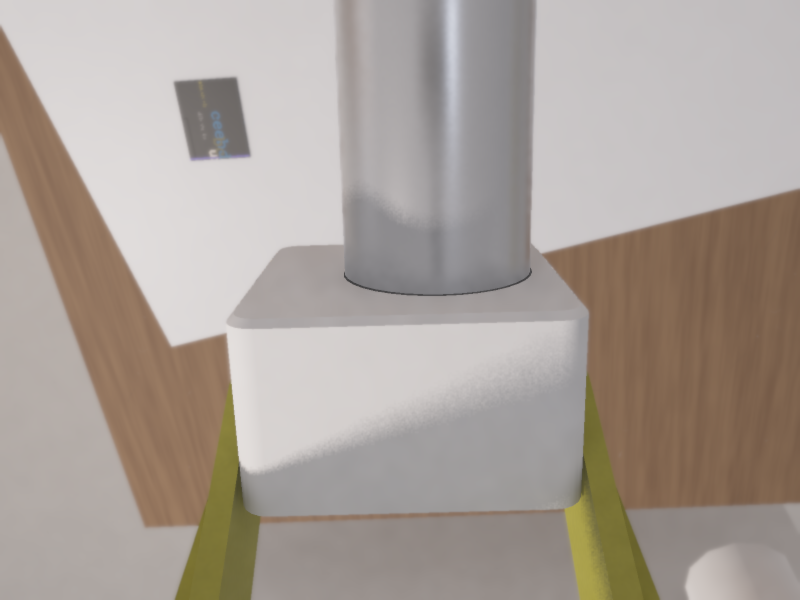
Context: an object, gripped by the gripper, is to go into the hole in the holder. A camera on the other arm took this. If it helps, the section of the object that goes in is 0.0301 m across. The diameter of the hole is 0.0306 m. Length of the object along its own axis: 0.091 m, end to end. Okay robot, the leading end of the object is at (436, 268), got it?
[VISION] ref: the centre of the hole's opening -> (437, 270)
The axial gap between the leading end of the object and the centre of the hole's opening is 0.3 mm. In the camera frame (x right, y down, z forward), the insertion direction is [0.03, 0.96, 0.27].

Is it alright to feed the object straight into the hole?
Yes. It's lined up and straight, so slide it straight in.
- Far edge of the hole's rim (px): (436, 250)
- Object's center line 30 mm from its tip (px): (434, 78)
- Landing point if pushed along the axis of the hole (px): (436, 270)
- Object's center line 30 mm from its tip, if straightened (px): (433, 78)
